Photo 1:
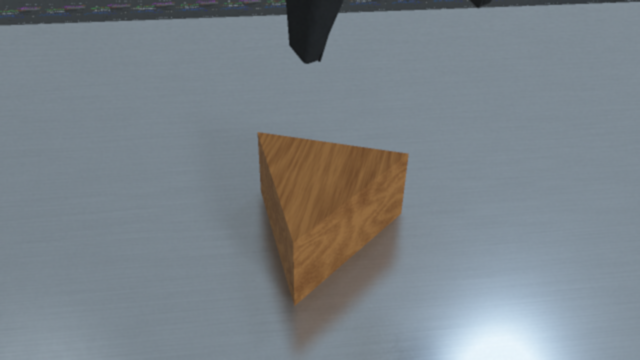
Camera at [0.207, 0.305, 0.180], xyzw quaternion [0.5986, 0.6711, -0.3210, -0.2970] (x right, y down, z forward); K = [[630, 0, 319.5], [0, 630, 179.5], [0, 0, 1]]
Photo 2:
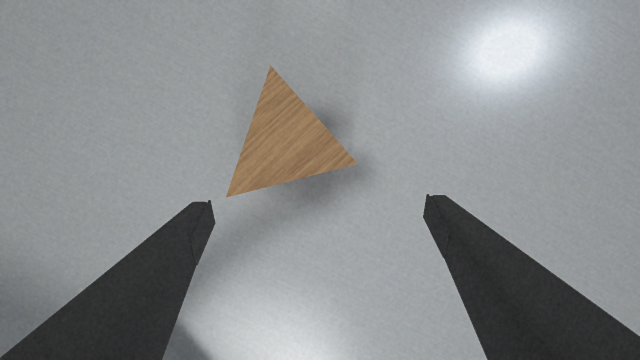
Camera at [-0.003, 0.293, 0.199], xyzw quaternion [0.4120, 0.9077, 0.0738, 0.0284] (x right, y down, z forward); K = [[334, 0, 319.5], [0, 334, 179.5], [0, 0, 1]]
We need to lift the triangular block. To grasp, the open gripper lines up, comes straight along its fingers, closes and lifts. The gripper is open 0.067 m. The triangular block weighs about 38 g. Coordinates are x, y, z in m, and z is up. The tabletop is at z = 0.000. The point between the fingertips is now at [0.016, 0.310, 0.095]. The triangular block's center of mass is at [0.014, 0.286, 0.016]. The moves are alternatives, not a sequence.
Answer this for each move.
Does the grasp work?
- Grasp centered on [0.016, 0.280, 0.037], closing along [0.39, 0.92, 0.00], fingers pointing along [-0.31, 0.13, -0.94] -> No
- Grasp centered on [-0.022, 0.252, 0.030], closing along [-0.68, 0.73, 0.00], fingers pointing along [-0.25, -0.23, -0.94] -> No
